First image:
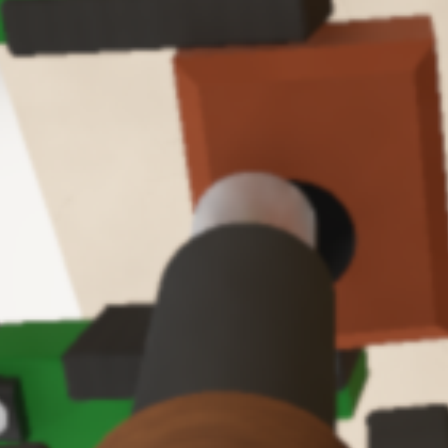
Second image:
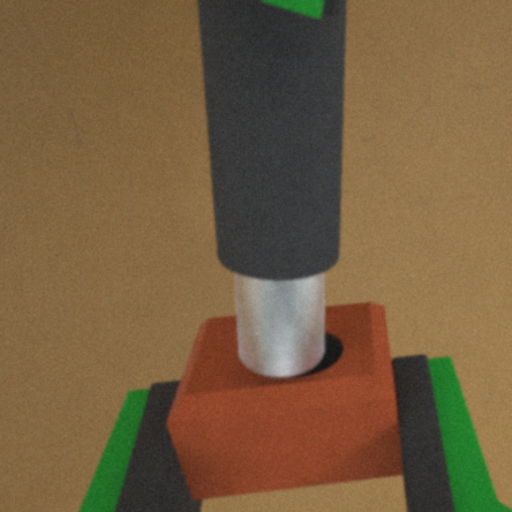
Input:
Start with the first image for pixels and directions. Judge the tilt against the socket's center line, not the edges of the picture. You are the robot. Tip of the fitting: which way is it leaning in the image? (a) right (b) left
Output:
b
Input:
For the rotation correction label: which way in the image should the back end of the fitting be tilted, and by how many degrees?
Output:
Left, 3.0°
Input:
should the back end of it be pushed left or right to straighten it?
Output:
left
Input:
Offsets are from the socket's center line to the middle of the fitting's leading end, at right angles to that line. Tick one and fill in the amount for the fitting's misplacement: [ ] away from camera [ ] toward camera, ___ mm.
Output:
Toward camera, 1 mm
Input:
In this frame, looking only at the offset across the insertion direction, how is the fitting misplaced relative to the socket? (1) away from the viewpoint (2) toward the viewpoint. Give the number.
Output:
2
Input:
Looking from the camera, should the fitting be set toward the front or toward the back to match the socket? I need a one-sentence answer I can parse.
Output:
It should be set toward the back.
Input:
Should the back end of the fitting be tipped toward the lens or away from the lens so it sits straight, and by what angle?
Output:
Toward the lens, 7.7°
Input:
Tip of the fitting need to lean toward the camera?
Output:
No
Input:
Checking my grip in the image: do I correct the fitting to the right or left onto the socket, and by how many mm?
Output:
Right, 4 mm
